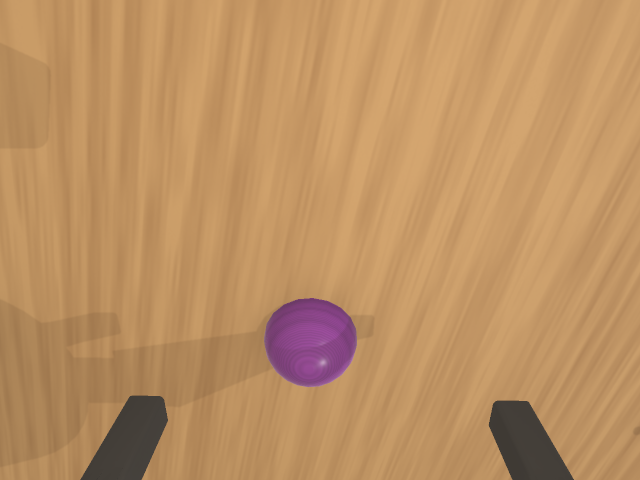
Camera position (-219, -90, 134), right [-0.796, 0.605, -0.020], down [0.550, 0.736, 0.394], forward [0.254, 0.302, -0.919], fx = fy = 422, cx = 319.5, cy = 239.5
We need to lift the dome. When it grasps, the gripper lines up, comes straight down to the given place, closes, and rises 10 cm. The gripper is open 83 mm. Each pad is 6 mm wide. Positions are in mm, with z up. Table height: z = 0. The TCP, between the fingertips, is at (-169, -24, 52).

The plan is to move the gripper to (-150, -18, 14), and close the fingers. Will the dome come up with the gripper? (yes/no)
no

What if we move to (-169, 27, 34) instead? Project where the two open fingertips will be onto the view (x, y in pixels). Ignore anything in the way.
(295, 462) and (546, 466)
